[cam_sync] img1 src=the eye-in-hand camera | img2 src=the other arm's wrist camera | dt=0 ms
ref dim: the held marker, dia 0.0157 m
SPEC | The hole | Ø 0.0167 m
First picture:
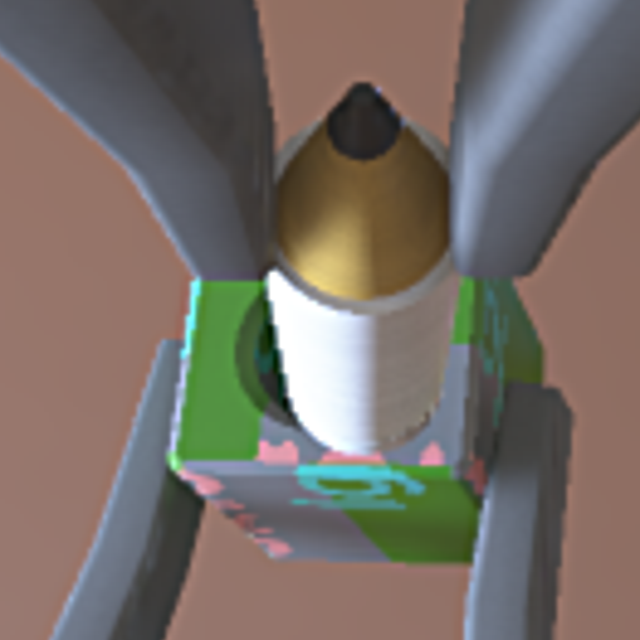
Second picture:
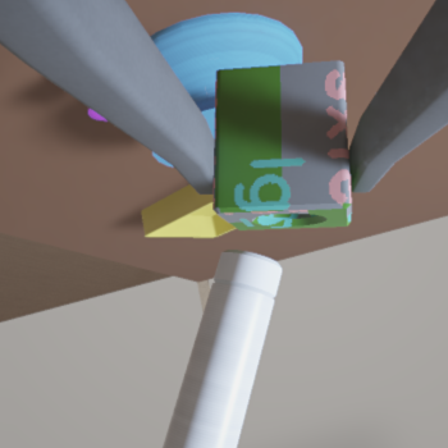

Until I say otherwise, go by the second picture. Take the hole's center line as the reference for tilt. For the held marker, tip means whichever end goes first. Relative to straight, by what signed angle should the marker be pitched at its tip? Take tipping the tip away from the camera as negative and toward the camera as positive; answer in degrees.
+5°
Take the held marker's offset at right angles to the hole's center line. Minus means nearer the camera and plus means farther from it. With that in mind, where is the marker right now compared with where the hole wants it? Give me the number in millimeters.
-6.8 mm
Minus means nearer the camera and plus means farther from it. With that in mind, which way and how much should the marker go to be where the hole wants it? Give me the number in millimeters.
+6.8 mm
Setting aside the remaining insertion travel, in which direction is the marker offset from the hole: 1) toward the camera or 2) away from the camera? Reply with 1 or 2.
1
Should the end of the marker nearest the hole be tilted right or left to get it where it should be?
left
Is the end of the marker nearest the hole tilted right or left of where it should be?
right
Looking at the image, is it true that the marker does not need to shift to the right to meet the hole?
No
